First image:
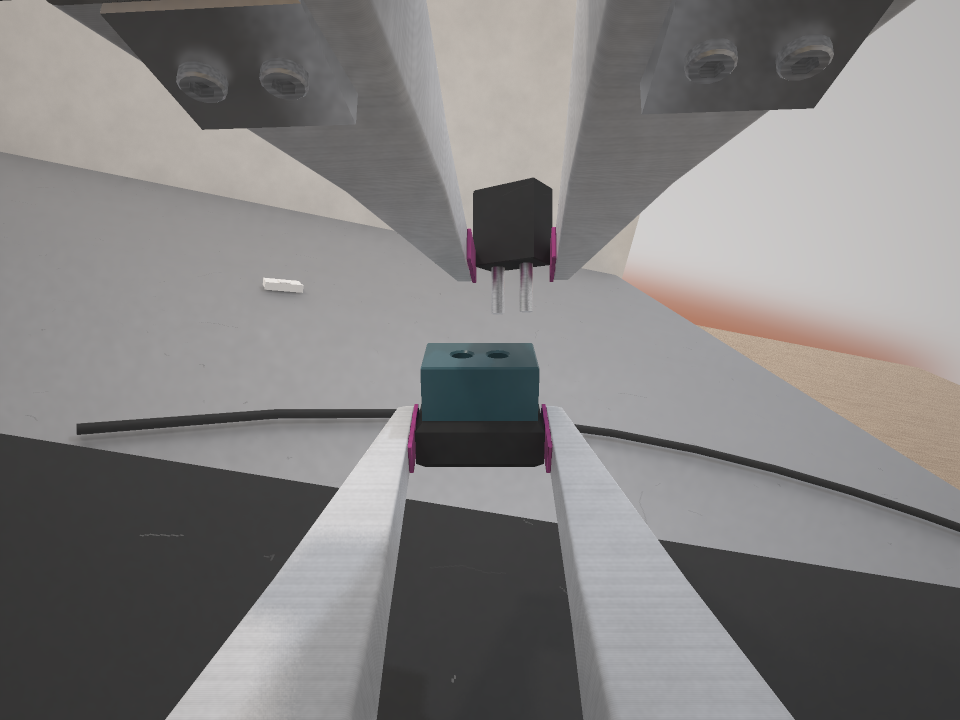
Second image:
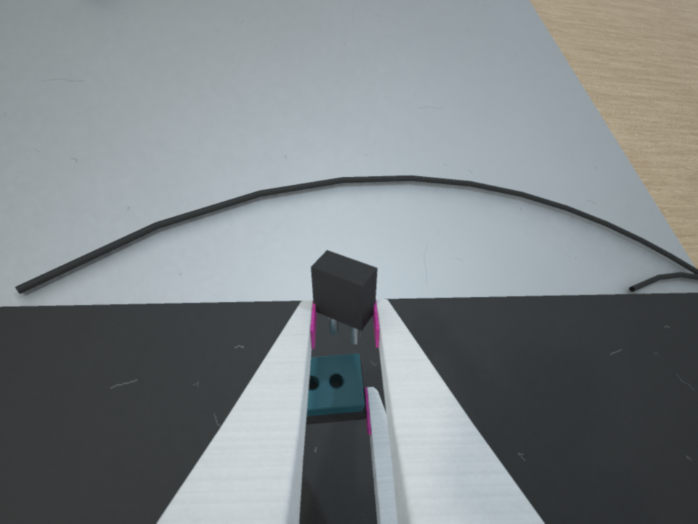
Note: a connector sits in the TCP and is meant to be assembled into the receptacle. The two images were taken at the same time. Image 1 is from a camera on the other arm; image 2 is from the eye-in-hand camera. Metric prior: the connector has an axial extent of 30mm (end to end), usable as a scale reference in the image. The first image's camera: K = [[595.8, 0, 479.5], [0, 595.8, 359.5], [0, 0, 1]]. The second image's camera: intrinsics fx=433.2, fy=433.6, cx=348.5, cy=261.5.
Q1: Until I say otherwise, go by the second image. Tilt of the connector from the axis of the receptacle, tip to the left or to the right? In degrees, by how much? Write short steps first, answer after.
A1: Tip at (344, 336)
30 mm back along its center line: (344, 267)
If it were straight, that would be at (347, 301)
The difference has a component of 2.8 px to the left
At about 3.6 px/mm, that's 2.8 / 3.6 = 0.8 mm
Its rear end leans asin(0.8 / 30) = 2° that way, so its tip points to the right
So: Right, 2°
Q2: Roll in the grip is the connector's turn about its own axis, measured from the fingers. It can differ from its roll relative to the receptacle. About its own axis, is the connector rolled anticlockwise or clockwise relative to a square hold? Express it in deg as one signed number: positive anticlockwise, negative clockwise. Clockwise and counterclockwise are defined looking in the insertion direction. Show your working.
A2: Across its tip, its midline runs from (330, 329) to (359, 342)
Square in the fingers, that would run from (327, 336) to (361, 335)
So it's rolled about 30° clockwise
So: -30
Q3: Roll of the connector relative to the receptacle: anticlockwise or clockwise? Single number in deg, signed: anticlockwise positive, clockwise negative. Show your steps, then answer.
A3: Across its tip, its midline runs from (330, 329) to (359, 342)
Matched to the receptacle, that would run from (327, 337) to (360, 334)
So it's rolled about 35° clockwise
So: -35
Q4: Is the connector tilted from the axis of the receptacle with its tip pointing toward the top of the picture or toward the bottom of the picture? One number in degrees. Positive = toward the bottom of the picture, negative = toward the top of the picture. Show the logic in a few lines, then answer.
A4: Tip at (344, 336)
30 mm back along its center line: (344, 267)
If it were straight, that would be at (347, 301)
The difference has a component of 37.7 px toward the top of the picture
At about 3.28 px/mm, that's 37.7 / 3.28 = 11.5 mm
Its rear end leans asin(11.5 / 30) = 23° that way, so its tip points toward the bottom of the picture
So: +23
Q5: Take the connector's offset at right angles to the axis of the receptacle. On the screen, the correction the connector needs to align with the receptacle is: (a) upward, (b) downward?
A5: (b) downward
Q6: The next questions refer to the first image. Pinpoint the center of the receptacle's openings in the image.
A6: (479, 354)
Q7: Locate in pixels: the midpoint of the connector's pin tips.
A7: (511, 312)
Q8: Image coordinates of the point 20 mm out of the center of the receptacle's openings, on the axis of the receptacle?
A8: (479, 265)
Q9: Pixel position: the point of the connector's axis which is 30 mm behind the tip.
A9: (512, 189)
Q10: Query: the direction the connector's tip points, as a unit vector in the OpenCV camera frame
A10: [-0.01, 1.00, -0.05]
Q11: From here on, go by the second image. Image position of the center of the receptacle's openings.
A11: (324, 381)
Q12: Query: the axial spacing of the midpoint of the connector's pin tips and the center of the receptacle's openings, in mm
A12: 6.1 mm
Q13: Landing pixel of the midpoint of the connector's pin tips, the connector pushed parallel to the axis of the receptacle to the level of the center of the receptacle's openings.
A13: (344, 341)
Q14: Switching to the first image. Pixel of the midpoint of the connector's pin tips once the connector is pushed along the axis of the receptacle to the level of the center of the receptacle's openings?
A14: (511, 336)
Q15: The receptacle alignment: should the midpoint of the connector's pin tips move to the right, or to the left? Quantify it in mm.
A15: Left, 7.3 mm
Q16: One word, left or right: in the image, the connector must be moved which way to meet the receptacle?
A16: left
